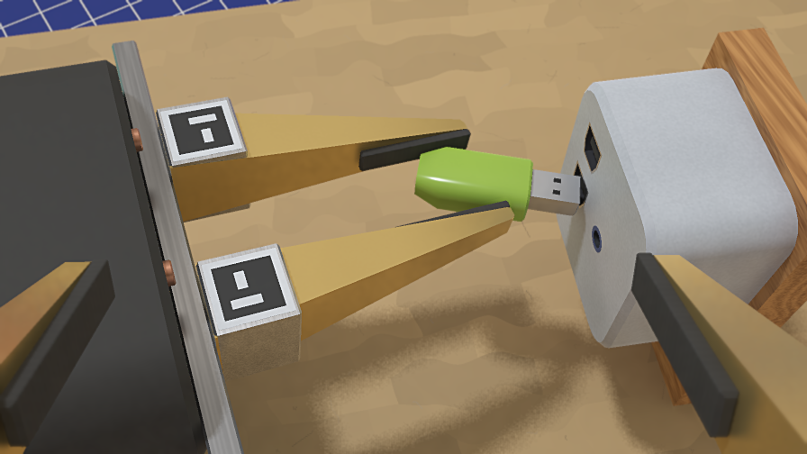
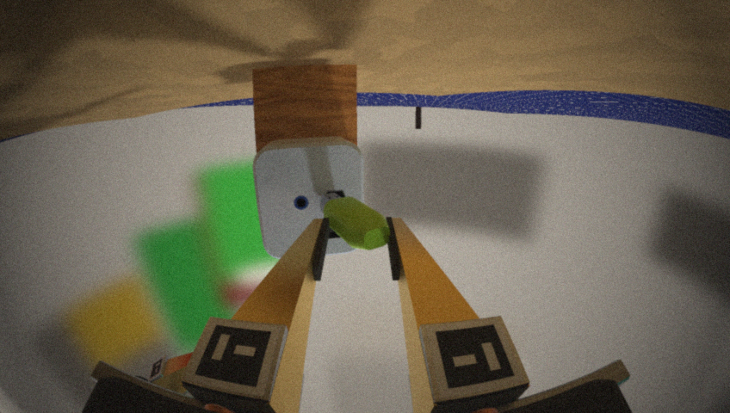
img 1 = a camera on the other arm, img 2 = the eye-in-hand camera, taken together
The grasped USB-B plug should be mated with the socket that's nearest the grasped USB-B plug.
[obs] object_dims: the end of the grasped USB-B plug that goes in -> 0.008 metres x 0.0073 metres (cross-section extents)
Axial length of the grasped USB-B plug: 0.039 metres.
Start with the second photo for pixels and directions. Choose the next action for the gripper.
Swing the grasped USB-B plug's rear end 16° left and 7° closer to the camera, pivoting on its tip. Shift the grasped USB-B plug 3 mm right and 1 mm farther from the camera. Then guide it straight in.
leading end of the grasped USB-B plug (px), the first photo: (577, 198)
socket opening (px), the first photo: (579, 186)
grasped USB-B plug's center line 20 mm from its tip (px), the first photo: (495, 186)
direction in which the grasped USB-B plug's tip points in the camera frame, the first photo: [0.99, 0.16, -0.07]
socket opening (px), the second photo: (335, 200)
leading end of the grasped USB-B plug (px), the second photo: (328, 201)
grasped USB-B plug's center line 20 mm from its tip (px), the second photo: (349, 217)
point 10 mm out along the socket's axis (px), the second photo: (338, 207)
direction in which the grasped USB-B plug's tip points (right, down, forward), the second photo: [-0.51, -0.32, 0.80]
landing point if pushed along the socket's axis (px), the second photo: (328, 200)
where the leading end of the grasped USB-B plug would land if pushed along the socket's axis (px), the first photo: (582, 197)

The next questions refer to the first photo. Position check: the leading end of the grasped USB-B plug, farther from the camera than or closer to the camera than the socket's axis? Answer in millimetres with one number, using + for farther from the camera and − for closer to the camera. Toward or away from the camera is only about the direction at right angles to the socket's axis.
-2

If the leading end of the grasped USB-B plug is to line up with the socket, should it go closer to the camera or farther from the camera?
farther

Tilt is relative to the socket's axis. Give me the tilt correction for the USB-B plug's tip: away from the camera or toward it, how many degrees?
Away from the camera, 8°

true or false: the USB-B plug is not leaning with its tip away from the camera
true
